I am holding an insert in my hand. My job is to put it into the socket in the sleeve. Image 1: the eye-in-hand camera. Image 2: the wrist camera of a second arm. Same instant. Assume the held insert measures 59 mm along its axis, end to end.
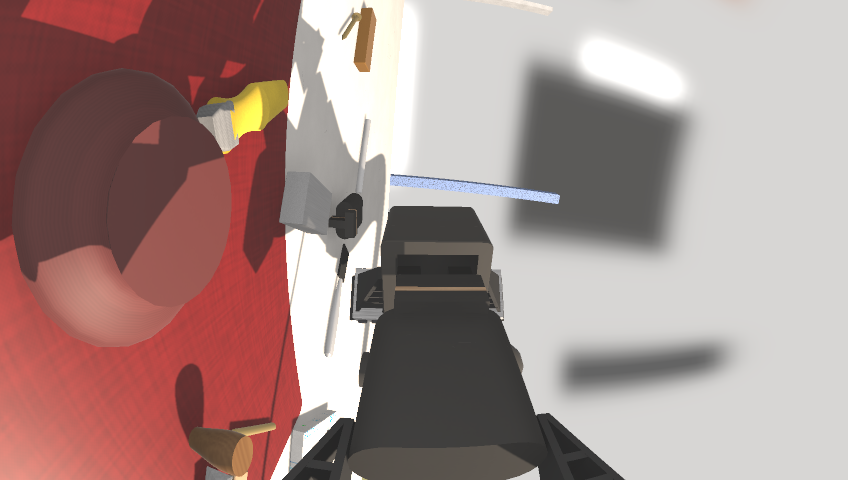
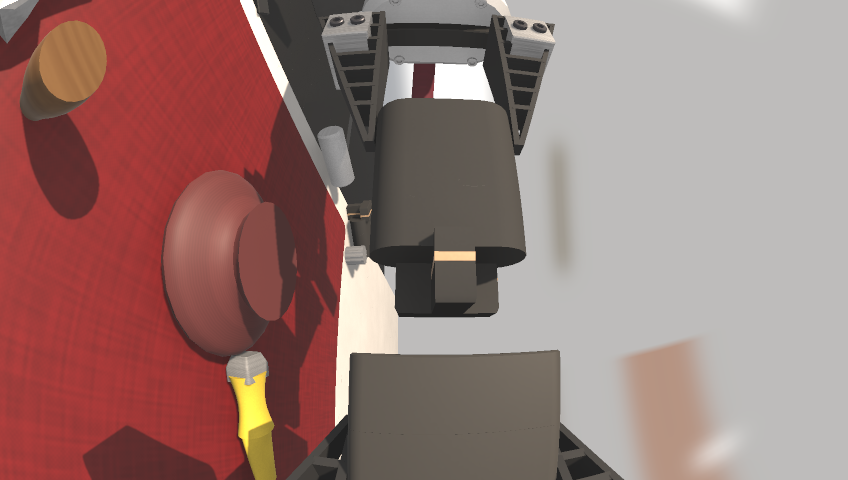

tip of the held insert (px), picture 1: [437, 306]
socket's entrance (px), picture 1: [435, 290]
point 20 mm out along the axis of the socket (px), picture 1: [438, 323]
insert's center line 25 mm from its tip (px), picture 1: [441, 357]
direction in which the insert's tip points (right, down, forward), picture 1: [0.02, -0.41, 0.91]
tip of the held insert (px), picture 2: [449, 311]
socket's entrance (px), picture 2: [449, 354]
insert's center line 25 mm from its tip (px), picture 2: [447, 216]
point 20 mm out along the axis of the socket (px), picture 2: [448, 273]
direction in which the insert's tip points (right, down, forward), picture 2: [-0.02, 0.94, -0.34]
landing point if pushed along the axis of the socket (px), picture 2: [449, 354]
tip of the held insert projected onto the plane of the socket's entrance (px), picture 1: [435, 290]
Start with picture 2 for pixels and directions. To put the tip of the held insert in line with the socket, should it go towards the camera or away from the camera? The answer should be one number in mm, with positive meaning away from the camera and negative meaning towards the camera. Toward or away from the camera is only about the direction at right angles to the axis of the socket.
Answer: 0
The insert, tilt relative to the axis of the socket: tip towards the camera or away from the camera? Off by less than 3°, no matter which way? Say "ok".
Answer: ok
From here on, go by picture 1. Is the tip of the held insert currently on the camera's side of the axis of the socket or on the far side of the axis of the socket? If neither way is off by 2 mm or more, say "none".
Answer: none
